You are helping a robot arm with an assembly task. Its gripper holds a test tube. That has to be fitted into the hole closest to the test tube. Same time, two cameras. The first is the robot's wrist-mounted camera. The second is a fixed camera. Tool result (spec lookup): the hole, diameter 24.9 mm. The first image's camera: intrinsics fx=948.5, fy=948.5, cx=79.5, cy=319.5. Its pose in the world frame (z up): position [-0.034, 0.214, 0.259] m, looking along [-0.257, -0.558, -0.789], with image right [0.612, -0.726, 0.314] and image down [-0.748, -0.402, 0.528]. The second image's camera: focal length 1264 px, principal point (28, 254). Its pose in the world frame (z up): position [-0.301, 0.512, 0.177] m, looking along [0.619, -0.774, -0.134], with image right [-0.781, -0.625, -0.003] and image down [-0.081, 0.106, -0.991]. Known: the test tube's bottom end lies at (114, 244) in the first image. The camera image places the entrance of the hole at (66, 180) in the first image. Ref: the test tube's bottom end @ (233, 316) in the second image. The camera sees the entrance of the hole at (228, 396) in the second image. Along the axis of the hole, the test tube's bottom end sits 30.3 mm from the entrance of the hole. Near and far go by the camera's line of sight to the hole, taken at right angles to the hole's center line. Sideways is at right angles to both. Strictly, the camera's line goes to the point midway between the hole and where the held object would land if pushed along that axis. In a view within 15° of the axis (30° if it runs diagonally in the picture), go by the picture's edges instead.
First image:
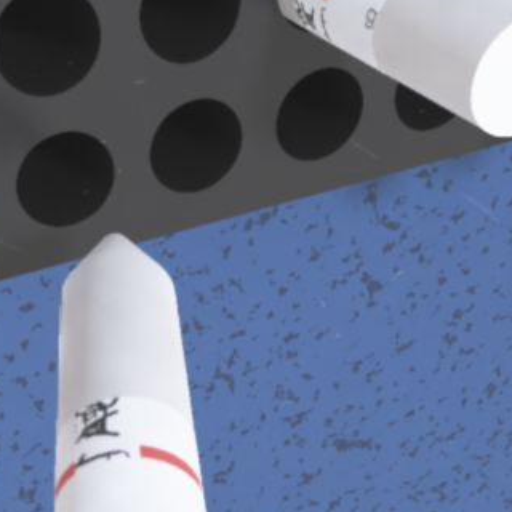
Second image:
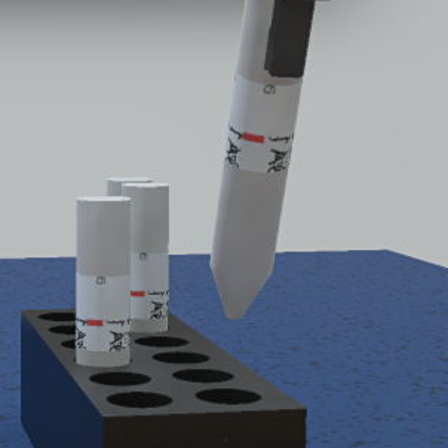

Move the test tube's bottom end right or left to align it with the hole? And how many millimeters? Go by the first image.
Left, 0.3 mm

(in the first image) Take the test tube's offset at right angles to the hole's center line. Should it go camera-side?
Yes.

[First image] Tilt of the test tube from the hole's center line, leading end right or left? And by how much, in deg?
Right, 17 degrees

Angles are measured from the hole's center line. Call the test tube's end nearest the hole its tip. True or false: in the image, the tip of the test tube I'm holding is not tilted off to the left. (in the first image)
True
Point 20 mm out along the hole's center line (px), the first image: (93, 217)
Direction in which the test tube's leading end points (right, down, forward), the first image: [0.00, -0.60, 0.80]
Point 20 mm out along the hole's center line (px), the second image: (229, 343)
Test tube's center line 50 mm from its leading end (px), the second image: (251, 192)
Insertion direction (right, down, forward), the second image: [0.00, 0.99, 0.13]
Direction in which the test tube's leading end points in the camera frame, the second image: [-0.06, 0.90, 0.44]
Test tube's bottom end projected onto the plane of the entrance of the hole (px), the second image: (232, 395)
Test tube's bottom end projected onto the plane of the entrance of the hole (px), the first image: (71, 186)

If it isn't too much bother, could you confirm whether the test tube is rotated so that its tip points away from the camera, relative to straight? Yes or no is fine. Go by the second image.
Yes

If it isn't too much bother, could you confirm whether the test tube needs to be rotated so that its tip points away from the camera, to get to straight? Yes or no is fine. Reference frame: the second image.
No

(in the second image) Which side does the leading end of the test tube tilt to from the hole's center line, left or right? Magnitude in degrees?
Left, 6 degrees

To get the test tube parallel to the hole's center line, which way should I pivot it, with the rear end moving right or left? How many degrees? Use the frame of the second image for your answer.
Left, 6 degrees
